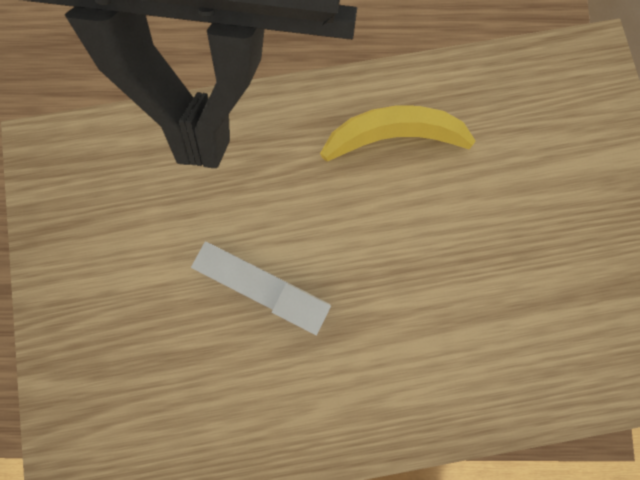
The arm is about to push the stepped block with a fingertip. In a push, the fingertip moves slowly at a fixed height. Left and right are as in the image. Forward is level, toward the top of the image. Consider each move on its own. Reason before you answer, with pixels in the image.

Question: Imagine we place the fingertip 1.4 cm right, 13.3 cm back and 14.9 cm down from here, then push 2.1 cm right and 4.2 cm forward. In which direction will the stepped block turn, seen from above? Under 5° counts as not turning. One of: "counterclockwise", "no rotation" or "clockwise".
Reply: Center of mass: (272, 292)
Path: (271, 366) to (296, 316)
Looking along the push, its line passes 2.9 cm right of the center of mass.
Pushing on the right turns it counterclockwise.
Answer: counterclockwise

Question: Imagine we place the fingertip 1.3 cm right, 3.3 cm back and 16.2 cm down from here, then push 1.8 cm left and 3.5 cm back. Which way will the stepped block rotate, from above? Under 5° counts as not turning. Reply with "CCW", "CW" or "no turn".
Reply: Center of mass: (272, 292)
Path: (273, 250) to (253, 289)
Looking along the push, its line passes 1.7 cm right of the center of mass.
Pushing on the right turns it counterclockwise.
Answer: CCW

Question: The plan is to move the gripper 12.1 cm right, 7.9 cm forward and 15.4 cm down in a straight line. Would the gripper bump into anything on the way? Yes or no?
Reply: Path of the gripper's tip: (204, 150) to (389, 132)
Height above the table: 17.5 cm to 2.1 cm
After 19.5 cm, a finger hits the banana at (378, 124).
Answer: Yes

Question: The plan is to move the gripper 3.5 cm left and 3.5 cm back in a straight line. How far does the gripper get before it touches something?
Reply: Path of the gripper's tip: (204, 150) to (128, 221)
Height above the table: 17.5 cm to 17.5 cm
Nothing is in the way.
Answer: All the way

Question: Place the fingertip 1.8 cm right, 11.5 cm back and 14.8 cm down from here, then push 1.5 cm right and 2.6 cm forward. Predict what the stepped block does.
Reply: Center of mass: (272, 292)
Path: (275, 344) to (293, 313)
Looking along the push, its line passes 2.6 cm right of the center of mass.
Pushing on the right turns it counterclockwise.
Answer: It slides, and turns counterclockwise by about 25° (seen from above).

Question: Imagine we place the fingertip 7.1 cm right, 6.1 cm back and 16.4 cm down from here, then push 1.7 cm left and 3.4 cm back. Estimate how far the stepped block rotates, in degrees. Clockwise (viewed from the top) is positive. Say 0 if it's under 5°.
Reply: Center of mass: (272, 292)
Path: (335, 281) to (317, 319)
Looking along the push, its line passes 4.7 cm left of the center of mass.
Pushing on the left turns it clockwise.
Answer: 23

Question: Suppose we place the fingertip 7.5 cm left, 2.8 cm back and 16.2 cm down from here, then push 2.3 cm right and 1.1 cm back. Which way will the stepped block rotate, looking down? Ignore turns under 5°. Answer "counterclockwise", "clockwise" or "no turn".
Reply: Center of mass: (272, 292)
Path: (179, 245) to (203, 257)
The line of the push goes through the center of mass.
That leaves almost no lever to turn it.
Answer: no turn

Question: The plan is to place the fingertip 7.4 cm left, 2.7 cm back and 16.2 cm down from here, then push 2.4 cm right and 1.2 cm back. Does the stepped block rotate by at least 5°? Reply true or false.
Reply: Center of mass: (272, 292)
Path: (179, 244) to (204, 257)
The line of the push goes through the center of mass.
That leaves almost no lever to turn it.
Answer: false
